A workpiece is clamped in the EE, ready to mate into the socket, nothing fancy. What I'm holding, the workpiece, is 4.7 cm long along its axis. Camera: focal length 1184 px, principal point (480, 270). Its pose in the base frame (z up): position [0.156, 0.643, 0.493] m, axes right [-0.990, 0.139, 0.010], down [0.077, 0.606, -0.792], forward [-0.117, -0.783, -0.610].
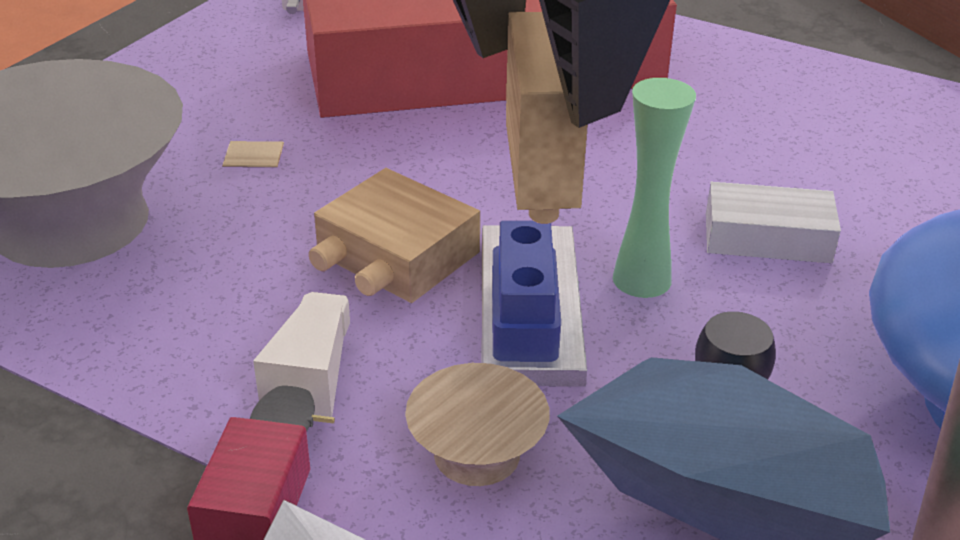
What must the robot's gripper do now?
Swing the workpiece's top 3° further from the camera, pivoting on its leading end. Twist it 3° clockwise, as seen from its top. Move the workpiece 3 mm to the left and 1 mm nearer to the camera. Then push it straight in.

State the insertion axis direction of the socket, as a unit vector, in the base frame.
[0.00, 0.00, -1.00]

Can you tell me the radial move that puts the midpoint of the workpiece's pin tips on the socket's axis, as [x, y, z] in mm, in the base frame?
[3.2, 0.4, 0.0]

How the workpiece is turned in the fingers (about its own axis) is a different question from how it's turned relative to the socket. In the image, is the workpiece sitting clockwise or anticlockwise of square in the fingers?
clockwise

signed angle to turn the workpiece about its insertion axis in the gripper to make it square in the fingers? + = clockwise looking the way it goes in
-27°
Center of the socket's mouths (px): (527, 255)
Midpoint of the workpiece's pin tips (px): (540, 194)
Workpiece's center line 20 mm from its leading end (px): (543, 136)
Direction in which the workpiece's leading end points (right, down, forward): [-0.01, 0.76, 0.64]
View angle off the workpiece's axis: 54°
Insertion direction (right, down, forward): [-0.01, 0.79, 0.61]
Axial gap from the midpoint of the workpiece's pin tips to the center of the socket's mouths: 22 mm
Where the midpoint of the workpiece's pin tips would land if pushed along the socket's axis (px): (537, 253)
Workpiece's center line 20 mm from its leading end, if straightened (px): (543, 134)
